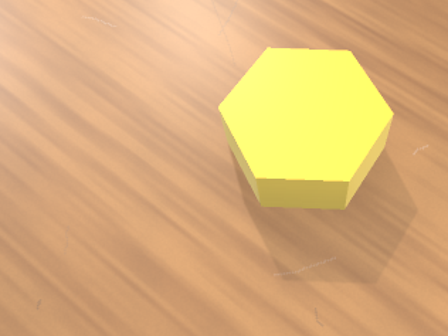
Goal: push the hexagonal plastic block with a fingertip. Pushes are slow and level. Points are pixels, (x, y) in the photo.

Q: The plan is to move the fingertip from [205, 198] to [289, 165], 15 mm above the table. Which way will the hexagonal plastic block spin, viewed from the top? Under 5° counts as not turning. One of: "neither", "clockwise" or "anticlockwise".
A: anticlockwise
